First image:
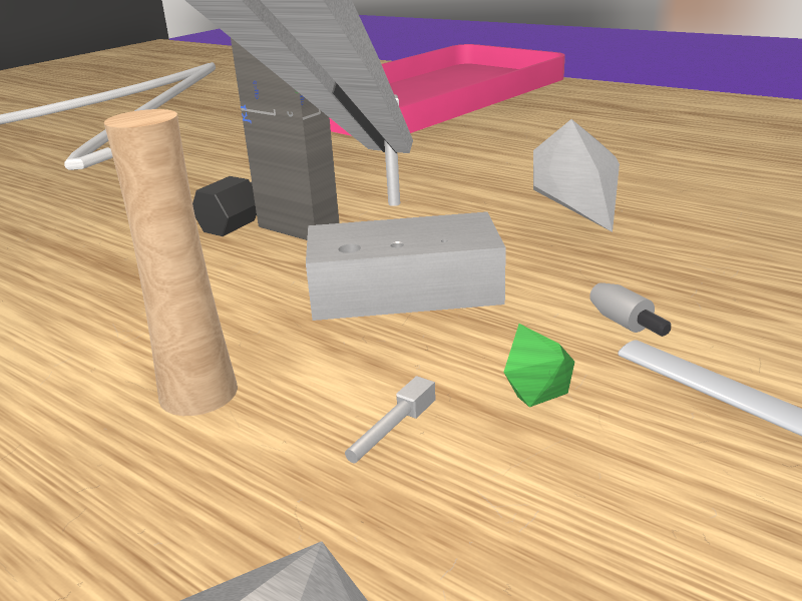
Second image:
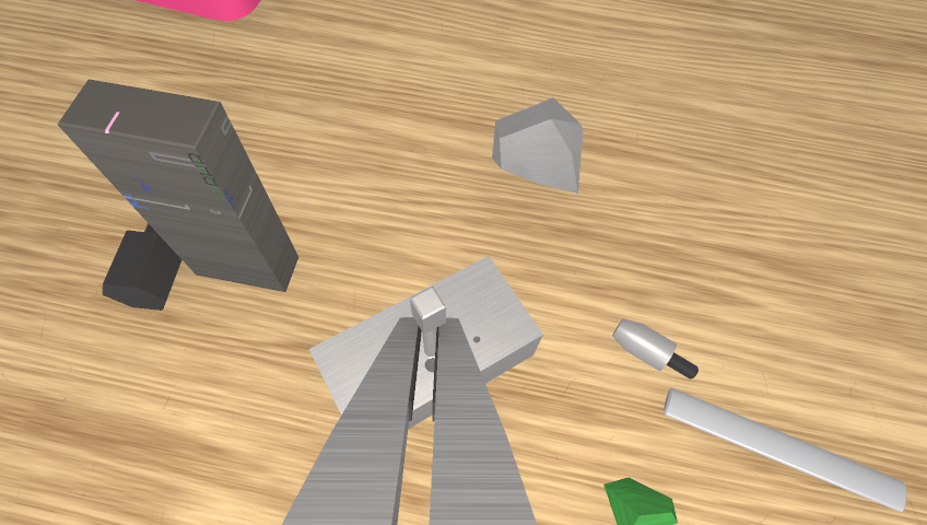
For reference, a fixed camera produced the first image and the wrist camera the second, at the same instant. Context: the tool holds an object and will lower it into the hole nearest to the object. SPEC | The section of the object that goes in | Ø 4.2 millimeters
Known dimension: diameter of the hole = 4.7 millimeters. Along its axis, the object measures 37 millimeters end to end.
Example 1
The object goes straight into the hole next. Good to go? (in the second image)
Yes. It's lined up and straight, so slide it straight in.

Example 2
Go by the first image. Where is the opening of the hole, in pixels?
(397, 244)

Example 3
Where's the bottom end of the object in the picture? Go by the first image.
(394, 203)

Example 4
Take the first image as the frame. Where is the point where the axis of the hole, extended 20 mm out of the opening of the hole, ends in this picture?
(394, 192)

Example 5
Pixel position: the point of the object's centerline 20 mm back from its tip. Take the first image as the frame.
(391, 148)

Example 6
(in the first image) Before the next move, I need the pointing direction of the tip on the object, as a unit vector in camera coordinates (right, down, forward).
[0.05, 0.88, 0.47]

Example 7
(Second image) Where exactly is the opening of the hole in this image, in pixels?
(432, 364)

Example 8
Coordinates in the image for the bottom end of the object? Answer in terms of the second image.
(431, 349)

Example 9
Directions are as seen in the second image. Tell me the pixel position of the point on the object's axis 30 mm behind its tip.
(428, 312)

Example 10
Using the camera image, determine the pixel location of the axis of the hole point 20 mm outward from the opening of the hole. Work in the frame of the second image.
(431, 344)

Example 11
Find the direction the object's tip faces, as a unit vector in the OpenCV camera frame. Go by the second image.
[-0.03, 0.46, 0.89]

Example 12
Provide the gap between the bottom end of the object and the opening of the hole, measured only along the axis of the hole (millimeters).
15.7 mm

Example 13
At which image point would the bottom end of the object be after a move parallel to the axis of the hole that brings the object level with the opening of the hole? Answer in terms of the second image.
(432, 364)

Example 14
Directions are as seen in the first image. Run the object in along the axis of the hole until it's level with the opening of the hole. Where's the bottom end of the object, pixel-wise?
(396, 244)
